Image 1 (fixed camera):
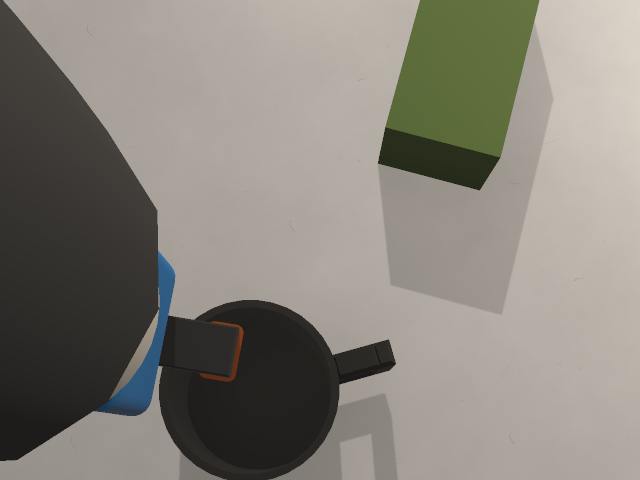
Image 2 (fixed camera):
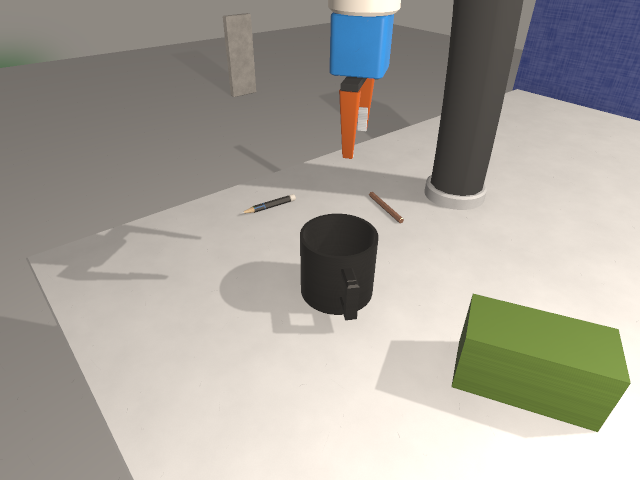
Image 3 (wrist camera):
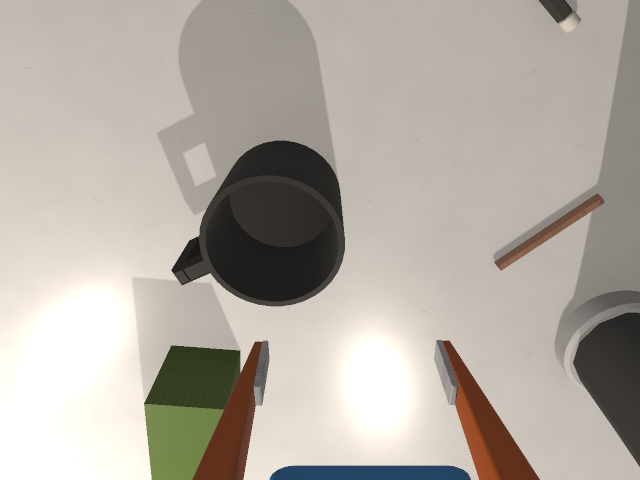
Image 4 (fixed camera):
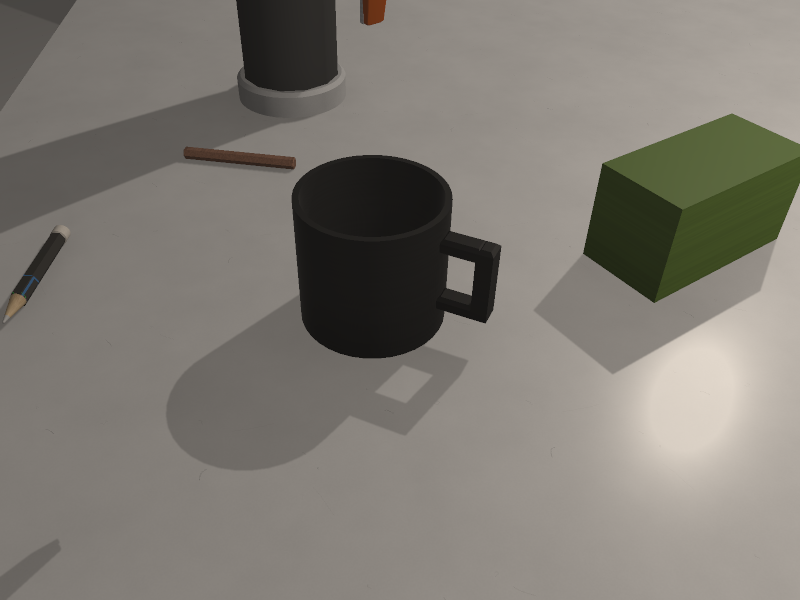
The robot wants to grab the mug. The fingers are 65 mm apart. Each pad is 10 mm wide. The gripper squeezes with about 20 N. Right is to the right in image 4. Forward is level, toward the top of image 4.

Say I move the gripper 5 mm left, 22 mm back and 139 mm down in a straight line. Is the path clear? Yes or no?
Yes
